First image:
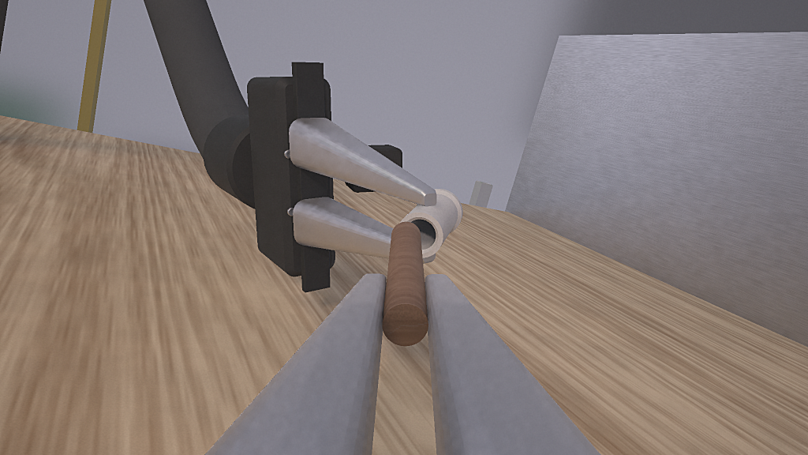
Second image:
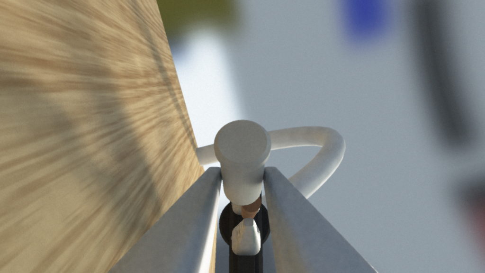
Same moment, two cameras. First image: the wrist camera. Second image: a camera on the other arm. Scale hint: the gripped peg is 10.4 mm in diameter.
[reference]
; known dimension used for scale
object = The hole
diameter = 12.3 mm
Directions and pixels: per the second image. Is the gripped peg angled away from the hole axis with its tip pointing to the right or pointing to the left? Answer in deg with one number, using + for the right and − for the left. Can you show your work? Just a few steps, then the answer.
Tip at x=251, y=202
50 mm back along its center line: x=249, y=210
If it were straight, that would be at x=249, y=229
The difference has a component of 1.1 px to the left
At about 1.5 px/mm, that's 1.1 / 1.5 = 0.7 mm
Its back end leans asin(0.7 / 50) = 1° that way, so its tip points to the right
=> 1
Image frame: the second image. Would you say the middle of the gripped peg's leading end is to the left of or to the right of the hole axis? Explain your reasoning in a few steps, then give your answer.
Tip at x=251, y=202, hole at x=242, y=187
Gap along the axis ≈ 17.6 mm
Pushed straight in, it lands at x=252, y=189
Its miss has a component of 9.8 px to the right
Scale that way ≈ 2.09 px/mm
Offset = 9.8 / 2.09 = 4.7 mm
=> Right
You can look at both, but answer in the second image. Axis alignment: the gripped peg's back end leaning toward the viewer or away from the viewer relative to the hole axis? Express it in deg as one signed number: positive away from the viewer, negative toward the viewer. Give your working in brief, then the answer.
Tip at x=251, y=202
50 mm back along its center line: x=249, y=210
If it were straight, that would be at x=249, y=229
The difference has a component of 18.1 px away from the viewer
At about 1.48 px/mm, that's 18.1 / 1.48 = 12.2 mm
Its back end leans asin(12.2 / 50) = 14° that way, so its tip points toward the viewer
=> 14
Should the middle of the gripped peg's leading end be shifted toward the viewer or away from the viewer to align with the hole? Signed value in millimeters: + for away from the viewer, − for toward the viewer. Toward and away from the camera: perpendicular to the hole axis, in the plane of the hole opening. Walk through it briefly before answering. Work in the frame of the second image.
The second image: tip at x=251, y=202, hole at x=242, y=187
The first image: tip at x=406, y=235, hole at x=419, y=235
Let g be the gap along the axis, d the offset away from the second image's camera, and s the offset to the right in the second image
s ≈ 4.7 mm
In the second image it looks 7.9 mm out along the axis: 0.39 g - 0.92 d + 0.04 s = 7.9
In the first image it looks -3.6 mm across the axis (right is positive): 0.77 d - 0.63 s = -3.6
Solving: g = 17.8 mm, d = -0.8 mm
=> 0.8
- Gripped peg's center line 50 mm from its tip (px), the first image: x=405, y=289
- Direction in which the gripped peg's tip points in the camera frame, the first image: [0.01, -0.27, 0.96]
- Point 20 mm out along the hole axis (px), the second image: x=242, y=201
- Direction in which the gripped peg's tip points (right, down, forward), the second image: [0.01, -0.31, -0.95]
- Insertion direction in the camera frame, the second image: [0.00, -0.53, -0.85]
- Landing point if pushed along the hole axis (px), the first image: x=417, y=223
